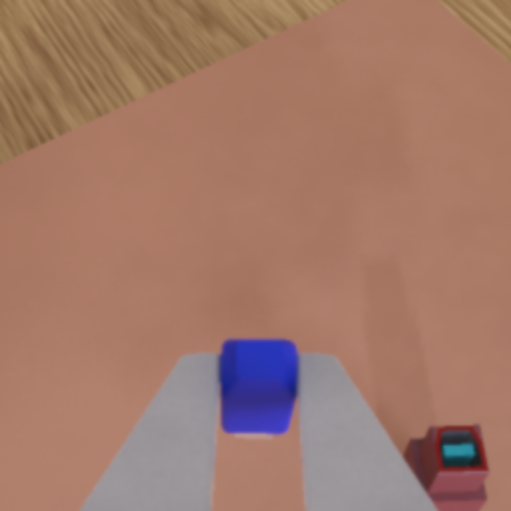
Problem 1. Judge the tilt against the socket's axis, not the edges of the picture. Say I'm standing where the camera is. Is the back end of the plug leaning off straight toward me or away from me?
Toward

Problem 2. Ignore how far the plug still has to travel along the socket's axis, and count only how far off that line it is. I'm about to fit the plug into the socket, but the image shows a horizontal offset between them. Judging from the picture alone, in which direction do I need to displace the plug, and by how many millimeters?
Right, 43.5 mm.

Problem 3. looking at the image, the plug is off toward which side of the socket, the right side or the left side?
the left side

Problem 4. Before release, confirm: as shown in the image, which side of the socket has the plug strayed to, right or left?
Left

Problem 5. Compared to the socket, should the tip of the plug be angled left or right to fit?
Right.

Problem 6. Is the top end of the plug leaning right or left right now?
Right
